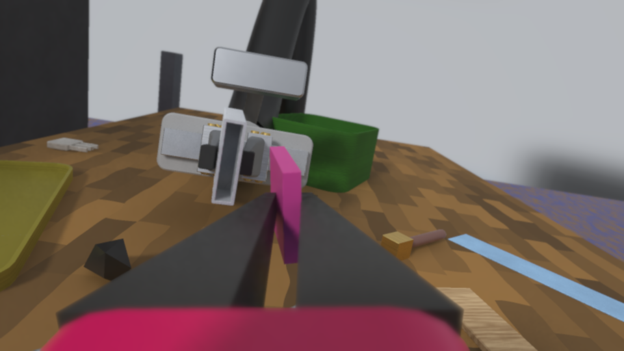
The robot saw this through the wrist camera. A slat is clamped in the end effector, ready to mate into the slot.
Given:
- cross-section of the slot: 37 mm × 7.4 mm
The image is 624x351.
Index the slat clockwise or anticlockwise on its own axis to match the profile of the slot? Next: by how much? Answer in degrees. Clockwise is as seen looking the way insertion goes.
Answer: clockwise, 12°

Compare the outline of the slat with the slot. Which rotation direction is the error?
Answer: Counterclockwise

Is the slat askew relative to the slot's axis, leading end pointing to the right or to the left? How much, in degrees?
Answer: 0°

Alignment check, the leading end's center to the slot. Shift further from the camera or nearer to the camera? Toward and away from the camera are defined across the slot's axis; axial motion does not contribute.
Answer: nearer

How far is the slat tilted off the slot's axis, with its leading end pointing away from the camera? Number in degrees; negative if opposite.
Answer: 0

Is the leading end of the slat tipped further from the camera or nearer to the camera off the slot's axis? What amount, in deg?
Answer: 0°
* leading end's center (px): [277, 183]
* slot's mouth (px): [228, 163]
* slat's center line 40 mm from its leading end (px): [291, 215]
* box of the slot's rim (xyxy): [214, 122, 243, 202]
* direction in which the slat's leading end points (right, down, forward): [-0.21, -0.28, 0.94]
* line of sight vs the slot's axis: 15°
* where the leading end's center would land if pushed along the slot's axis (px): [277, 183]
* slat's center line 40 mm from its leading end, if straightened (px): [291, 215]
